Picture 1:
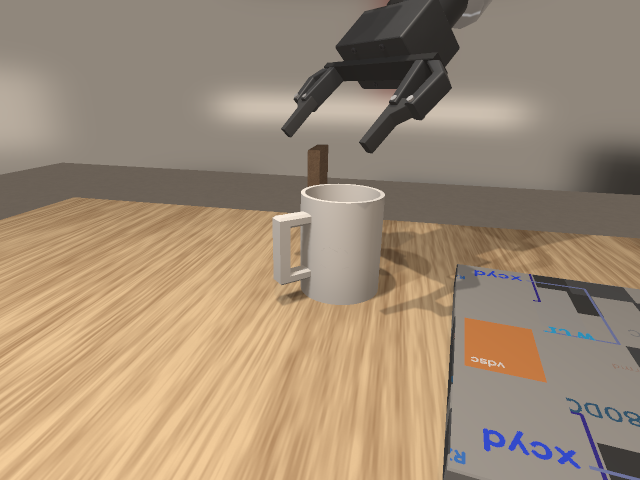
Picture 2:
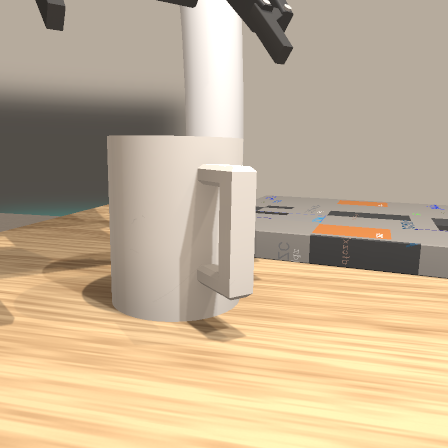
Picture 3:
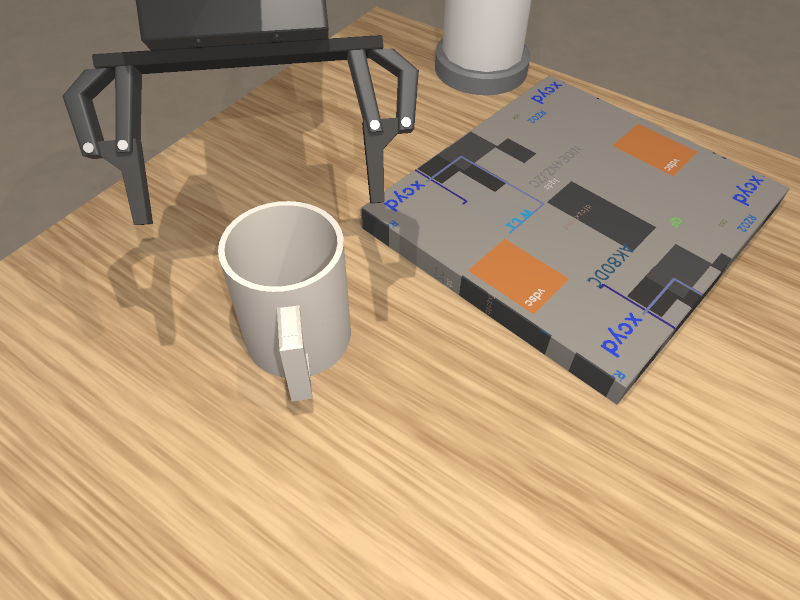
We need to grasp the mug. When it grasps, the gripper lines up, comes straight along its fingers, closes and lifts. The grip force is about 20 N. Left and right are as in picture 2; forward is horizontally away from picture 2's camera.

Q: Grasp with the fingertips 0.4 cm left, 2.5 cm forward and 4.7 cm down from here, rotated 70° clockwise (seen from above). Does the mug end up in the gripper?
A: Yes.
